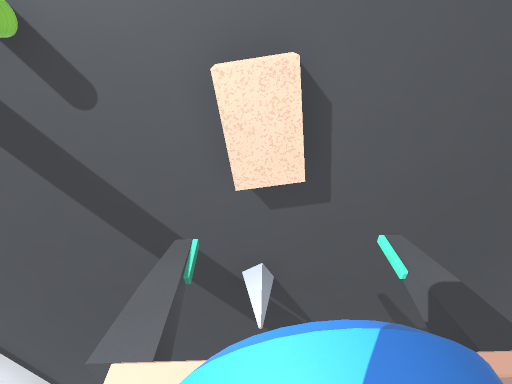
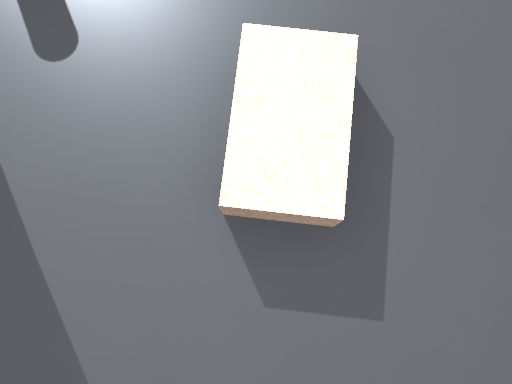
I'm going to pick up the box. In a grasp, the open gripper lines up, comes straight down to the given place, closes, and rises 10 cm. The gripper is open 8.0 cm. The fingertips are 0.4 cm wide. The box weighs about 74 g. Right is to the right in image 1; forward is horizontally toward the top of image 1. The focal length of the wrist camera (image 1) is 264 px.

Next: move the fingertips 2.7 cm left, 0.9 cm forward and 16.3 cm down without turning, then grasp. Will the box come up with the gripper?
No.
